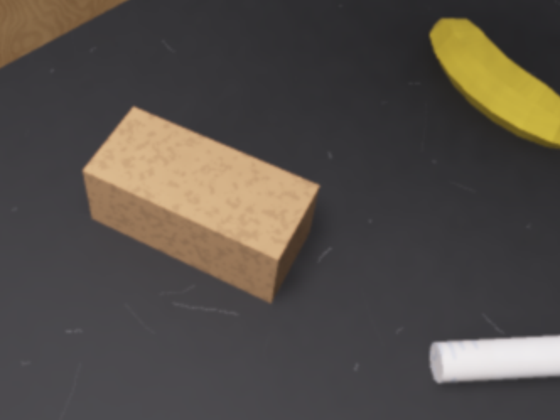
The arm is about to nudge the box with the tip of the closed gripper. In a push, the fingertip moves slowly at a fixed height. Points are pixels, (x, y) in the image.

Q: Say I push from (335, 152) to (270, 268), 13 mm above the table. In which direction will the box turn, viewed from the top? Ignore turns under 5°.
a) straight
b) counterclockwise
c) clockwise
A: c
